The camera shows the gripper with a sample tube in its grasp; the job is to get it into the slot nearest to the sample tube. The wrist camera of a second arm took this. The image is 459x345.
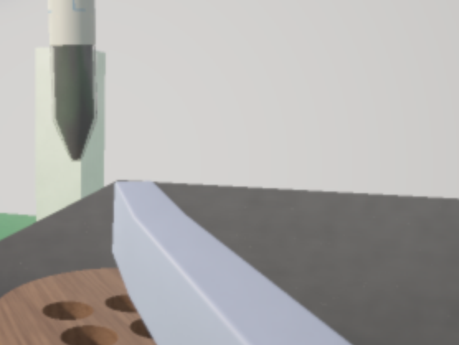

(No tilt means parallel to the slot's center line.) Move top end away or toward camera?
away
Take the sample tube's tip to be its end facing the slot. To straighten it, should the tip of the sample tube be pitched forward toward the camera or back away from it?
The tip should be pitched forward toward the camera.
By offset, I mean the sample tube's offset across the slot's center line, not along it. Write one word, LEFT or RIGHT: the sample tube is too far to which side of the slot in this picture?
RIGHT
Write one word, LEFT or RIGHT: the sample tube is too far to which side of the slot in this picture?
RIGHT
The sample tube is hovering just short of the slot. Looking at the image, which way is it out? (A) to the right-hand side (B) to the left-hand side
A
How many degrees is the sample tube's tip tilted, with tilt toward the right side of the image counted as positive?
2°
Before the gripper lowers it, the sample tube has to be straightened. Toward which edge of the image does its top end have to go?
Right
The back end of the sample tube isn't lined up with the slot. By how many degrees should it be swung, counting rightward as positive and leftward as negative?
+2°
